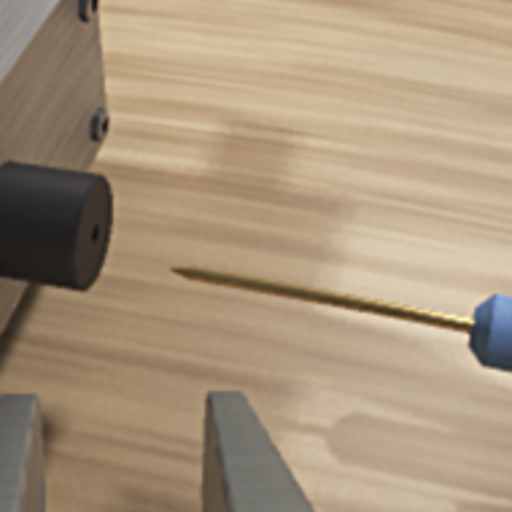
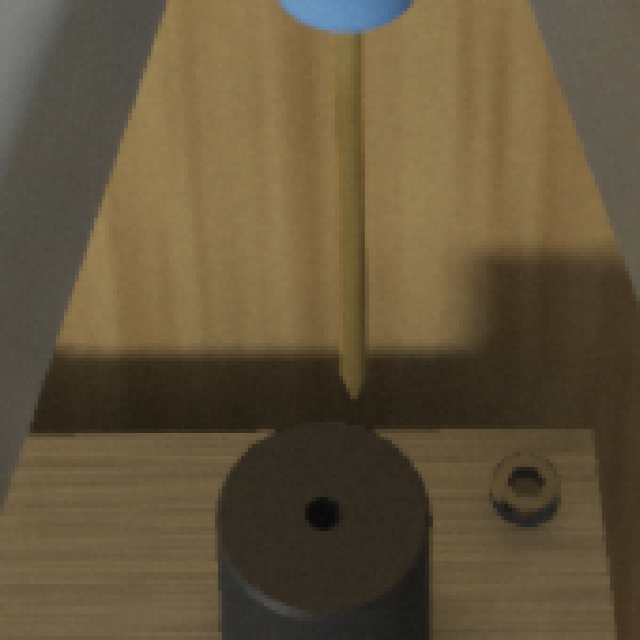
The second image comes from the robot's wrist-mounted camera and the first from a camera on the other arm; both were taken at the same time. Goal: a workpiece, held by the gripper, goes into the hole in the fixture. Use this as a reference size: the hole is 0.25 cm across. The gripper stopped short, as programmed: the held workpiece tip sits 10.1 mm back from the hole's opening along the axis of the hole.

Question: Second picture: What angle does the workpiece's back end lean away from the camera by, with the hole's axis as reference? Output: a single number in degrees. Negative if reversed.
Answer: -0.5
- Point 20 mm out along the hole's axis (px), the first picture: [253, 262]
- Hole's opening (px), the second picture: [323, 513]
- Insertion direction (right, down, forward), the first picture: [-0.94, -0.21, 0.26]
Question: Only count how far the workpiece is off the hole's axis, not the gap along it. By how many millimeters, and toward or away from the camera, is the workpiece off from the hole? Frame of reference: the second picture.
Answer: 1.5 mm away from the camera.
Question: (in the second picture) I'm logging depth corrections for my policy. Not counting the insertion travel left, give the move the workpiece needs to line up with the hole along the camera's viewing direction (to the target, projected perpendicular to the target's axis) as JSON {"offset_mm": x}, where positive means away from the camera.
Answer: {"offset_mm": -1.5}
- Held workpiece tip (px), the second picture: [354, 397]
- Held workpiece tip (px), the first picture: [169, 269]
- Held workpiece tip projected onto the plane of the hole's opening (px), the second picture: [355, 492]
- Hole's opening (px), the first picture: [95, 233]
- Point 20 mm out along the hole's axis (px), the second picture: [318, 320]
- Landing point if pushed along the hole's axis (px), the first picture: [90, 254]
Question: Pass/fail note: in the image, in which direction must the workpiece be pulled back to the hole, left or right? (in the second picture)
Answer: Left
